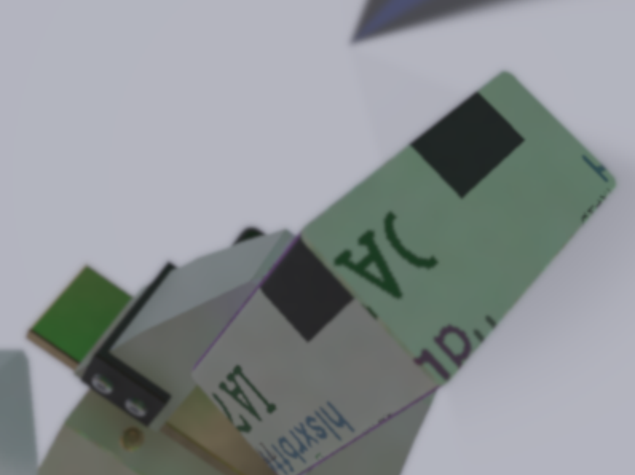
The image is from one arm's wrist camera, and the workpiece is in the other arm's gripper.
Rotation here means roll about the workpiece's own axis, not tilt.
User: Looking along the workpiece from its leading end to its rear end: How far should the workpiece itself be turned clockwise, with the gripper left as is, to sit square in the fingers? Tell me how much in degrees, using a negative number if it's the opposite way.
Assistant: -15

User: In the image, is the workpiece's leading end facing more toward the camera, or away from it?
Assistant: Toward
